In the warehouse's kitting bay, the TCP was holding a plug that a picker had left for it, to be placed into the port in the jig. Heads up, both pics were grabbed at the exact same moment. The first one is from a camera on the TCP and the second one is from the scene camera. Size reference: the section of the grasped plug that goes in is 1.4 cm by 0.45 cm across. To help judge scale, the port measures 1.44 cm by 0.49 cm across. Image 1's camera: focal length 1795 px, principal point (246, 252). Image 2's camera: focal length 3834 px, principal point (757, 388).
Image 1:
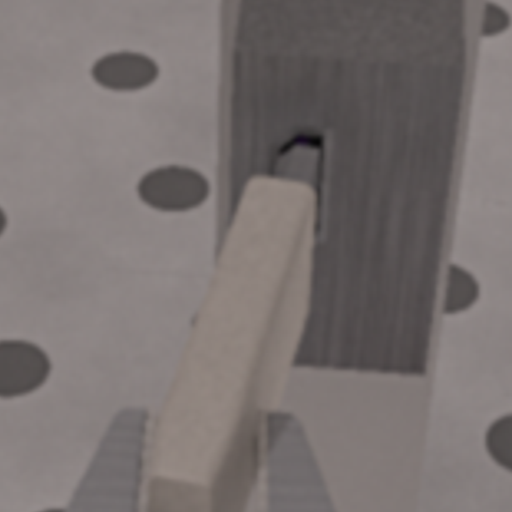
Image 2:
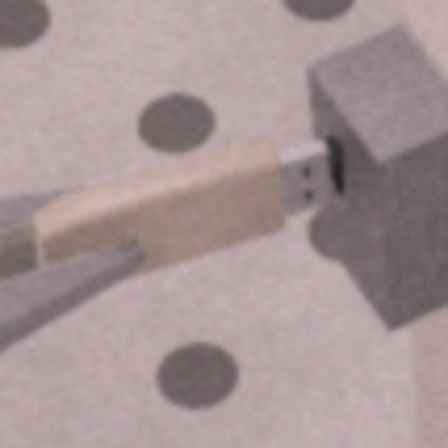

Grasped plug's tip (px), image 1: (297, 194)
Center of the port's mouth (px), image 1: (299, 185)
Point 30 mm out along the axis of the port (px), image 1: (281, 375)
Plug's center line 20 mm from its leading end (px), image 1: (256, 313)
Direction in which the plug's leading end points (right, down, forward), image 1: [0.23, -0.64, 0.74]
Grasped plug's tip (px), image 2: (326, 167)
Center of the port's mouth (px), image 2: (334, 163)
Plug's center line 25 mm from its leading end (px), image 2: (186, 209)
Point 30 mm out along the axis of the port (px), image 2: (177, 235)
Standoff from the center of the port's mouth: 1.5 mm
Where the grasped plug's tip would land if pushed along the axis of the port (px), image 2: (334, 163)
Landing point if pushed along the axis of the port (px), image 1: (298, 185)
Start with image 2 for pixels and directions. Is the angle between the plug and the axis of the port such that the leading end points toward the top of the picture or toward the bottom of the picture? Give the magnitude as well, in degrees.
Down, 7°
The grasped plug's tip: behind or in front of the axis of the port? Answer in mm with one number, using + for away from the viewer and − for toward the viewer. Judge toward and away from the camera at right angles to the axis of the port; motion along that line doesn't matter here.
+0.1
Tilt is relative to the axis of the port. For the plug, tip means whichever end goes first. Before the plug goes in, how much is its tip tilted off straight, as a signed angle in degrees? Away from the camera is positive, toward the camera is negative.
-5°
